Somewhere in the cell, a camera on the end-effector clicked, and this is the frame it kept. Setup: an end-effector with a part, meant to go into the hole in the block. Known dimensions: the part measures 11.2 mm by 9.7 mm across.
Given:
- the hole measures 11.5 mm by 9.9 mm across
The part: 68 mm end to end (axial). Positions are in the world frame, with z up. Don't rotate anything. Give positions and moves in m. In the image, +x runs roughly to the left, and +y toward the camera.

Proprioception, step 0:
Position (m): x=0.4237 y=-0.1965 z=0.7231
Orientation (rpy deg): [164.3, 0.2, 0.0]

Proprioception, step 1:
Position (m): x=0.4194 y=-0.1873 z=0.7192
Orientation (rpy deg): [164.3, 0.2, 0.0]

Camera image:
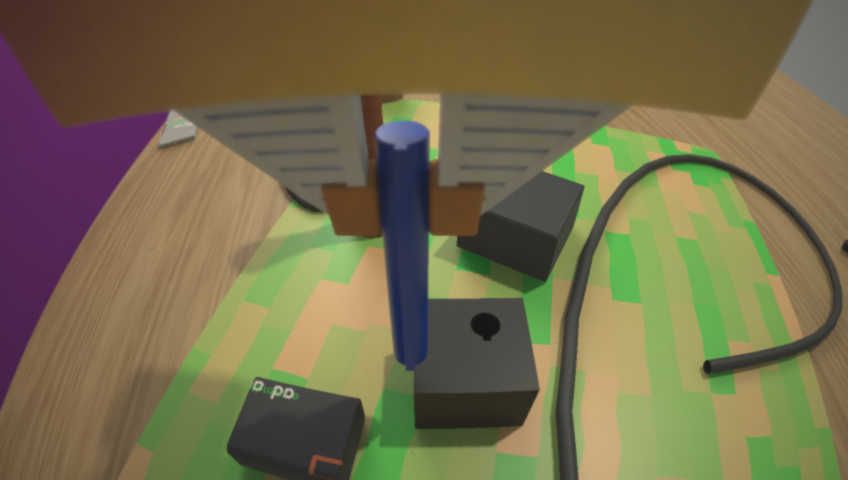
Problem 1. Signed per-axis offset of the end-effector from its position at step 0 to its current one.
x=-0.0043 y=0.0092 z=-0.0039
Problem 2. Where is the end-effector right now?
x=0.4194 y=-0.1873 z=0.7192
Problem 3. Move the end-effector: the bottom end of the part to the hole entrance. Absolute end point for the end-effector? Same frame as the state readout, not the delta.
x=0.3957 y=-0.2032 z=0.7109
